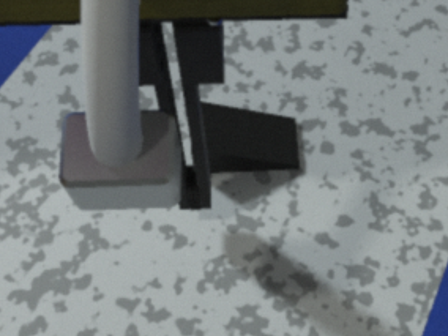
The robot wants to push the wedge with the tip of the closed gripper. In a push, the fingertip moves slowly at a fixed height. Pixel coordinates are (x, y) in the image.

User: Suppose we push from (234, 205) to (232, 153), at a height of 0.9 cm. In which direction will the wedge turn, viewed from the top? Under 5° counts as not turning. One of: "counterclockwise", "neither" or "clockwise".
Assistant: neither

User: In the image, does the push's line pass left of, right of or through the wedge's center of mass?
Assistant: Through it

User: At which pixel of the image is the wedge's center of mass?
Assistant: (232, 139)

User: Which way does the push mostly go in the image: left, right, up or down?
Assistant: up
